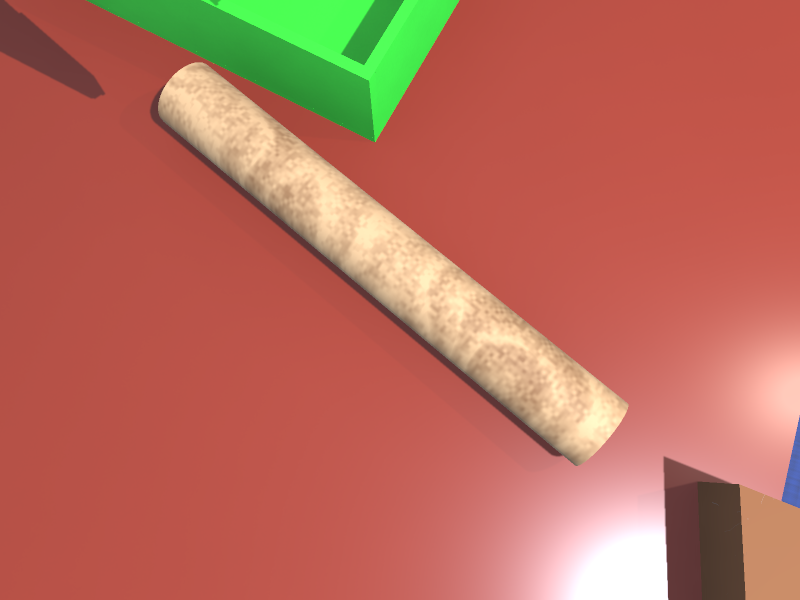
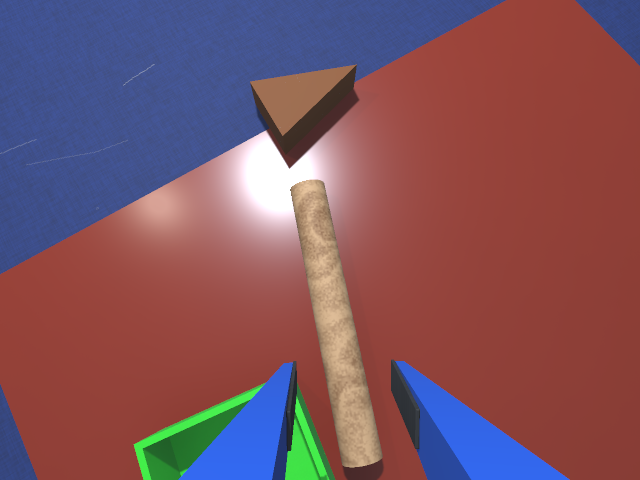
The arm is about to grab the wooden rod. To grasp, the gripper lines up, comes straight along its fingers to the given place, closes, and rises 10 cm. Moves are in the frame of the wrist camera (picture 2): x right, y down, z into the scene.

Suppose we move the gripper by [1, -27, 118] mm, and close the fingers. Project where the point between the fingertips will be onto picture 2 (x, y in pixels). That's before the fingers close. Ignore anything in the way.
[334, 275]

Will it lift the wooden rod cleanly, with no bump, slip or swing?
No

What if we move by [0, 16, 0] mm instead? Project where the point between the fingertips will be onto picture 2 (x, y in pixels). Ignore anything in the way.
[343, 418]

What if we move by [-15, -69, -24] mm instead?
[299, 180]
